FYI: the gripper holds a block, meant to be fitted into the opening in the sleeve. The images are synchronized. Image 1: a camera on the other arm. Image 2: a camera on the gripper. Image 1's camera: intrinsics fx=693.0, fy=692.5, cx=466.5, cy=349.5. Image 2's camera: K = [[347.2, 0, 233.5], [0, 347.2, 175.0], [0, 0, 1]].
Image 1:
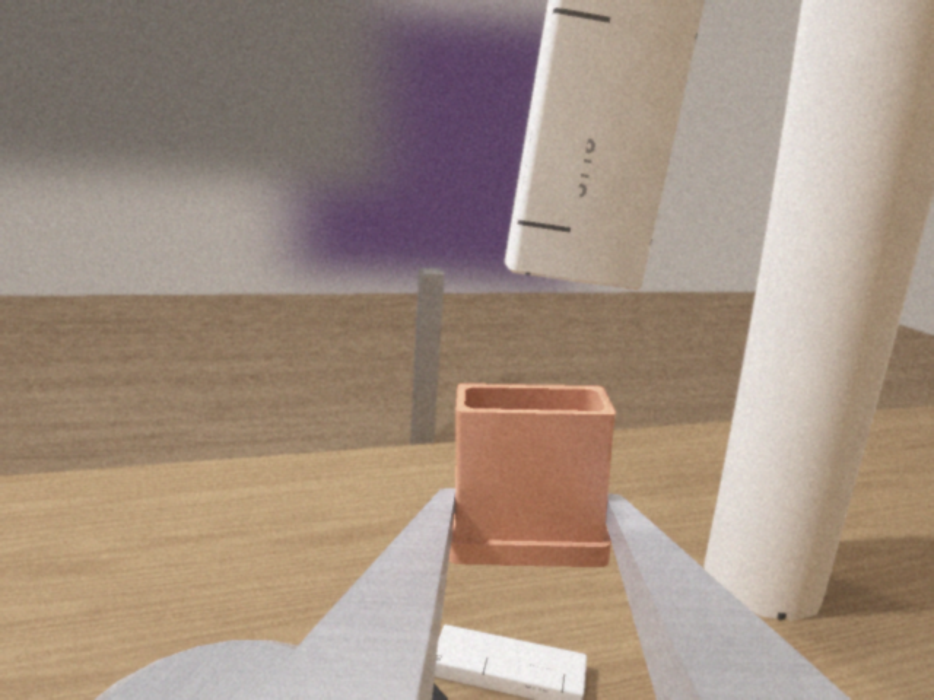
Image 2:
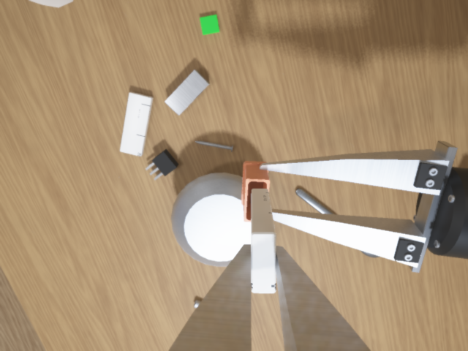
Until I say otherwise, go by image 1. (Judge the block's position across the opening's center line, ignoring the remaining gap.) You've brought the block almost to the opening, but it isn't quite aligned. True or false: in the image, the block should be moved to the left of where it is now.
True
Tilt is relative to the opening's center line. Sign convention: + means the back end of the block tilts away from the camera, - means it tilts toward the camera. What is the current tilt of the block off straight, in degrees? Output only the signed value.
+3
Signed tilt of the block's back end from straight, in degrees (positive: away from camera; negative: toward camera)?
+3°
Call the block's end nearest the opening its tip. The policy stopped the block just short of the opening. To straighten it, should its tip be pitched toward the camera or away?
Its tip should be pitched away from the camera.
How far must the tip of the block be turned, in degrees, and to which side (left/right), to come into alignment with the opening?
7 degrees, right
